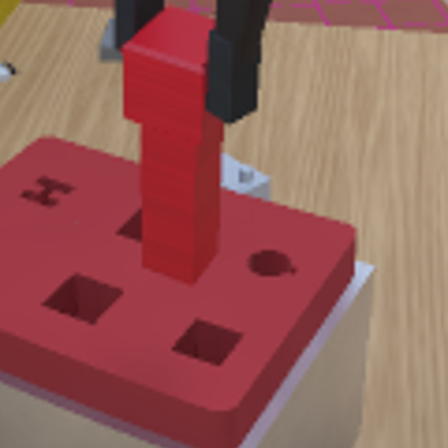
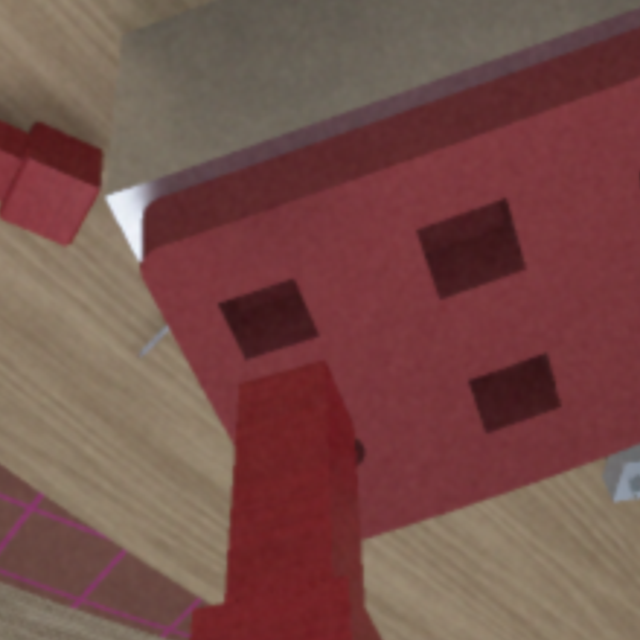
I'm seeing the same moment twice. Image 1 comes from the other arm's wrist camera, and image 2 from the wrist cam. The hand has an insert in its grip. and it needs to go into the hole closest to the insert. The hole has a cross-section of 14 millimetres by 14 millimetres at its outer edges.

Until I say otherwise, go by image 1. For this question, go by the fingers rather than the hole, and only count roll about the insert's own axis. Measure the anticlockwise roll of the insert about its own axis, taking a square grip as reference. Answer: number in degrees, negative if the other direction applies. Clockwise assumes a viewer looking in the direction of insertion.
20
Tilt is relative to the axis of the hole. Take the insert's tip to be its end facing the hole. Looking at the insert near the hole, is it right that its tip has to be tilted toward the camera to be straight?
Yes
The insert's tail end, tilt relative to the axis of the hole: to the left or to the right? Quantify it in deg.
Right, 2°
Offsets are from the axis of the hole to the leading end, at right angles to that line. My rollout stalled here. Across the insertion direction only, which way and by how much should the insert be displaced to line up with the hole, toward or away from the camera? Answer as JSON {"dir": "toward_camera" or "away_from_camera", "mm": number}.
{"dir": "away_from_camera", "mm": 3.1}
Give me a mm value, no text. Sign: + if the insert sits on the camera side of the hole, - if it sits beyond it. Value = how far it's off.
3.1
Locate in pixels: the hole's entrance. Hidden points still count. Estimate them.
(207, 342)
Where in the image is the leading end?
(180, 259)
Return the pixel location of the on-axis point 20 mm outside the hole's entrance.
(206, 280)
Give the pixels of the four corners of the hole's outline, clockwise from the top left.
(196, 318), (244, 334), (220, 367), (170, 349)
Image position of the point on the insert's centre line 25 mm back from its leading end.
(181, 179)
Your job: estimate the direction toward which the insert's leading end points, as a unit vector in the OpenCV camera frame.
[-0.12, 0.86, 0.50]
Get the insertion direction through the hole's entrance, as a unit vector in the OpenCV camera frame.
[-0.07, 0.91, 0.40]
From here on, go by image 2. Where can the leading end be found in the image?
(297, 404)
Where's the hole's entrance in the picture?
(269, 320)
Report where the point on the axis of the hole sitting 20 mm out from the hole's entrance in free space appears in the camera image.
(280, 397)
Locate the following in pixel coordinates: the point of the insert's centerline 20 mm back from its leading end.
(297, 497)
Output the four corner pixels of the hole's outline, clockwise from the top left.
(217, 303), (294, 277), (319, 336), (245, 360)
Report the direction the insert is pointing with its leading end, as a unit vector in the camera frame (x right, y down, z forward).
[0.00, -0.41, 0.91]
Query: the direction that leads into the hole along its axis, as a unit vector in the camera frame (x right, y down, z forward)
[-0.11, -0.46, 0.88]
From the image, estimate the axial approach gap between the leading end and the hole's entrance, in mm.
29.0 mm
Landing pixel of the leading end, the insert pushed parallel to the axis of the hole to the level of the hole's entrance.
(279, 289)
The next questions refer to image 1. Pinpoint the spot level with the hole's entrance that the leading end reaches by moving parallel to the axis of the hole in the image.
(183, 350)
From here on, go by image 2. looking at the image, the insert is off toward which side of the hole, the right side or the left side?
the right side
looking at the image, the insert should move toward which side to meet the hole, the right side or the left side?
the left side
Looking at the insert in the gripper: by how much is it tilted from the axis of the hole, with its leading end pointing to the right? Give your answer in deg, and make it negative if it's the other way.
6
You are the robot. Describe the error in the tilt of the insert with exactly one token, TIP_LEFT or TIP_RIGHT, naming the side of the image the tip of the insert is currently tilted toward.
TIP_RIGHT
